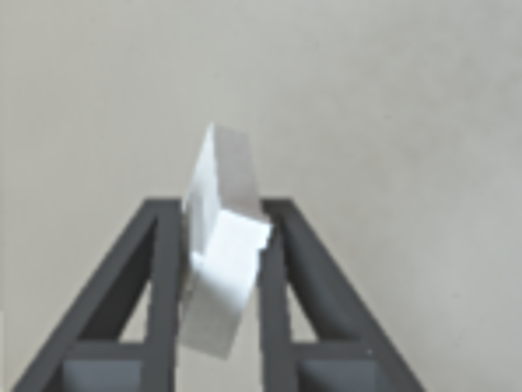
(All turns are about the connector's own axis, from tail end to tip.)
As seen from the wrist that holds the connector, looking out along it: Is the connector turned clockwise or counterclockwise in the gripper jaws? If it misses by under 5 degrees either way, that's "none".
Clockwise

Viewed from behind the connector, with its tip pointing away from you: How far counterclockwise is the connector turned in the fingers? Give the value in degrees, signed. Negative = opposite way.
-19
